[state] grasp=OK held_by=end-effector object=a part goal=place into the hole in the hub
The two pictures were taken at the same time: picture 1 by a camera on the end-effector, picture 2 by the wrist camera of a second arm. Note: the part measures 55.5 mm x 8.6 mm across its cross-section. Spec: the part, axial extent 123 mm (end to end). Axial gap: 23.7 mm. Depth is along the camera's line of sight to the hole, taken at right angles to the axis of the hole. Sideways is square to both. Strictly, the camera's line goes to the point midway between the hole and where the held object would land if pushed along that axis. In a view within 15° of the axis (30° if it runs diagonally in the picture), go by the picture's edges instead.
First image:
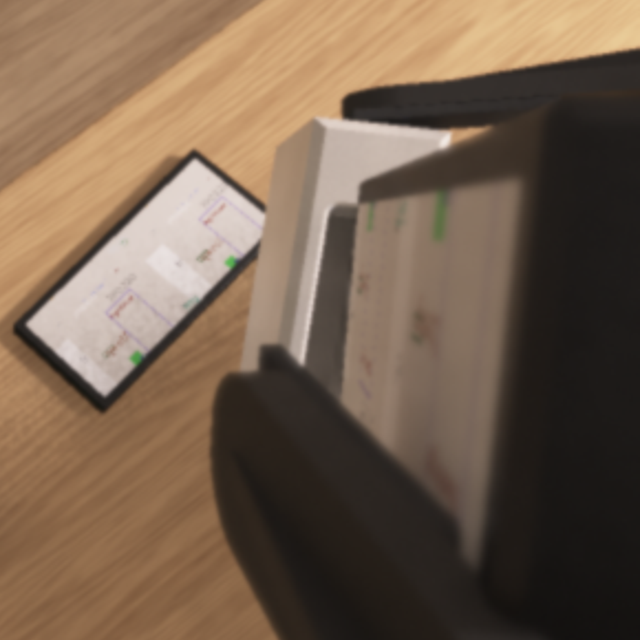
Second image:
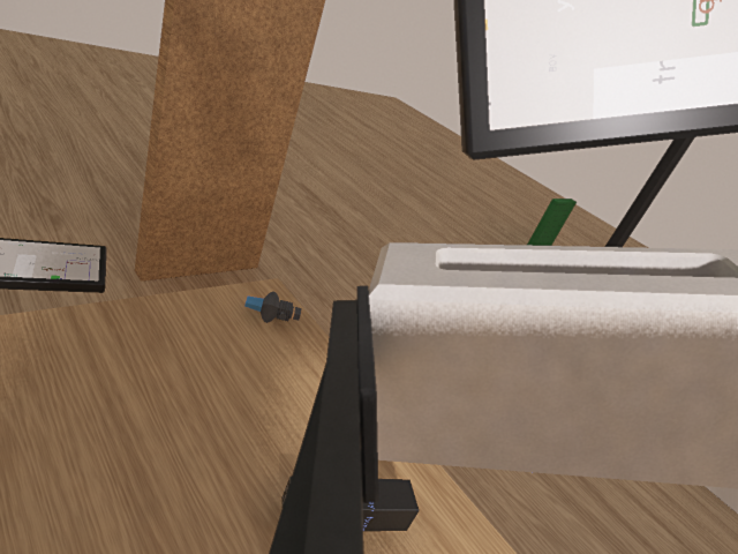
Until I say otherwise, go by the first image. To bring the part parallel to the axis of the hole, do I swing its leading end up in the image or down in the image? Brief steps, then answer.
Leading end at [371, 341]
50 mm back along its center line: [409, 388]
If it were straight, that would be at [485, 361]
The difference has a component of 28.9 px down in the image
At about 8.0 px/mm, that's 28.9 / 8.0 = 3.6 mm
Its tail end leans asin(3.6 / 50) = 4° that way, so its leading end points up in the image
Answer: Down

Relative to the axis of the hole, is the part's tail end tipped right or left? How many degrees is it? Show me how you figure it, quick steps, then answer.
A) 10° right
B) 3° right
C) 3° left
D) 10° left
Leading end at [371, 341]
50 mm back along its center line: [409, 388]
If it were straight, that would be at [485, 361]
The difference has a component of 73.1 px left
At about 8.59 px/mm, that's 73.1 / 8.59 = 8.5 mm
Its tail end leans asin(8.5 / 50) = 10° that way, so its leading end points right
Answer: D

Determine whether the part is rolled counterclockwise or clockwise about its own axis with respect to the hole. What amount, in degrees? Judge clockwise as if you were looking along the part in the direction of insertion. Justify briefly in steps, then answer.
Across its leading end, its midline runs from [352, 340] to [389, 342]
Matched to the hole, that would run from [352, 338] to [389, 344]
So it's rolled about 5° counterclockwise
Answer: Counterclockwise, 5°

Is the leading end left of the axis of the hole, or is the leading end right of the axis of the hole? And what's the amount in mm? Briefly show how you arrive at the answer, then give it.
Leading end at [371, 341], hole at [333, 350]
Gap along the axis ≈ 23.7 mm
Pushed straight in, it lands at [337, 335]
Its miss has a component of 3.4 px right
Scale that way ≈ 5.31 px/mm
Offset = 3.4 / 5.31 = 0.6 mm
Answer: Right, 0.6 mm

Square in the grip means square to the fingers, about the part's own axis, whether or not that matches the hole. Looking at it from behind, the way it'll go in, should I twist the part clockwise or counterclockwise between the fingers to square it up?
counterclockwise

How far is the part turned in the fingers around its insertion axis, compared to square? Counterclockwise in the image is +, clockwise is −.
-5°

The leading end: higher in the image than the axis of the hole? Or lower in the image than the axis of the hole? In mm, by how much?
Higher, 3.0 mm

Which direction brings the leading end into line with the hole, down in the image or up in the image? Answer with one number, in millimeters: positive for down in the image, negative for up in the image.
3.0

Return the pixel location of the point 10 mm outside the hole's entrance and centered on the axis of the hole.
[346, 354]

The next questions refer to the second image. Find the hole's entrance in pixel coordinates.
[580, 261]

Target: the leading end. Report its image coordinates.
[617, 144]

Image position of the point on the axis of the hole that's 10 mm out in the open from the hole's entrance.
[587, 214]

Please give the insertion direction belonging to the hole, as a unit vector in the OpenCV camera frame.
[0.03, 0.90, 0.43]

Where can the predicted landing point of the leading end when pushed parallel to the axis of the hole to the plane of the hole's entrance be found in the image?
[596, 262]

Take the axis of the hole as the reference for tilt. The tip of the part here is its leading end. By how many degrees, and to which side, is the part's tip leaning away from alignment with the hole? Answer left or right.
8 degrees, right

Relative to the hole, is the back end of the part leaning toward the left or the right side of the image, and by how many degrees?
Toward the left side, 8 degrees
